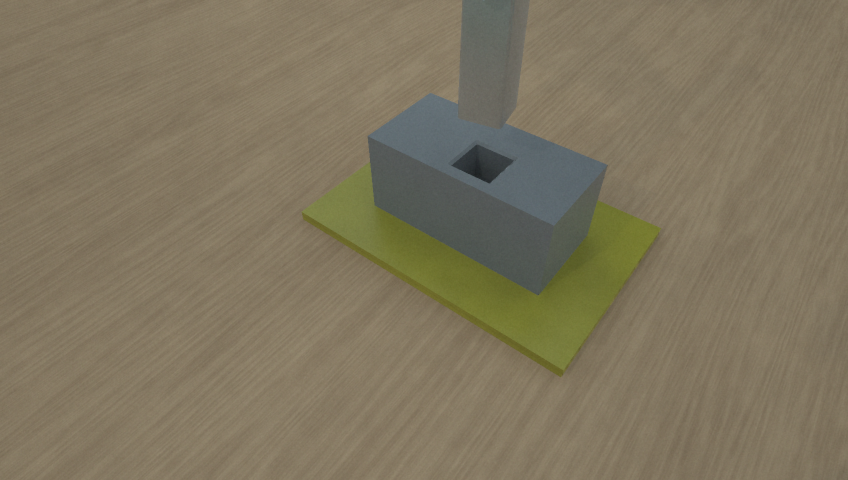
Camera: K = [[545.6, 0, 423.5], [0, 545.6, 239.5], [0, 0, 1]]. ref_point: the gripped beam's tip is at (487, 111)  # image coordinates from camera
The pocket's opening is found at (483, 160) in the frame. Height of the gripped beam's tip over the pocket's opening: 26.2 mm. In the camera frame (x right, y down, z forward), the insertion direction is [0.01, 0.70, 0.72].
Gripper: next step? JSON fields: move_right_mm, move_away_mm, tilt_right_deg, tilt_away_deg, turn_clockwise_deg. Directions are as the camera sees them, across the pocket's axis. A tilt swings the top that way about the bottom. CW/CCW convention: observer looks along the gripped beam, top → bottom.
{"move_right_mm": 0.0, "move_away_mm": -0.3, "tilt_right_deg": 0, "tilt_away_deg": 0, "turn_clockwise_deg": 11}
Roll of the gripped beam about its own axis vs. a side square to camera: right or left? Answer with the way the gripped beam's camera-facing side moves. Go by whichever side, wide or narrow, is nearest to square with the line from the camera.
Left
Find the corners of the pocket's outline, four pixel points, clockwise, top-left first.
(451, 163), (477, 141), (514, 158), (489, 181)
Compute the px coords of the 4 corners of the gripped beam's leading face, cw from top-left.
(474, 95), (517, 106), (500, 129), (456, 117)
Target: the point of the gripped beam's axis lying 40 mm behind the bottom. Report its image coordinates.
(494, 20)
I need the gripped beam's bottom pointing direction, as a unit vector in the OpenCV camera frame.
[0.01, 0.70, 0.72]
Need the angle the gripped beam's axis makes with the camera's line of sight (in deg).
57 deg
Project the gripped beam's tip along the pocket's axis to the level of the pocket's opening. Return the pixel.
(483, 160)
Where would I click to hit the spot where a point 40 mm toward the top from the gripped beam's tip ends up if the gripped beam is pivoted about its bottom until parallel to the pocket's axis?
(494, 20)
